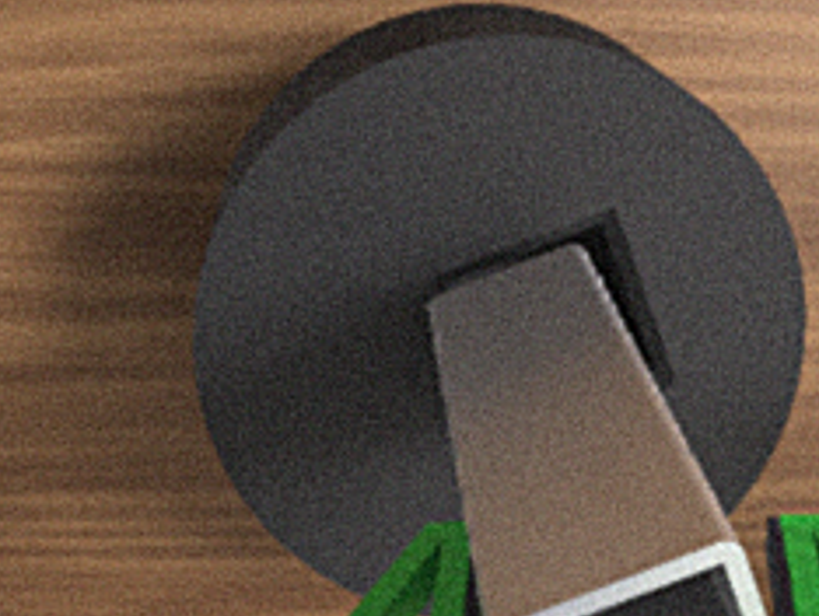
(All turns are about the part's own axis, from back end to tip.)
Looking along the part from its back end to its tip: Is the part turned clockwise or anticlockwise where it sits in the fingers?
anticlockwise

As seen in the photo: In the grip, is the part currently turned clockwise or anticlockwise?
anticlockwise
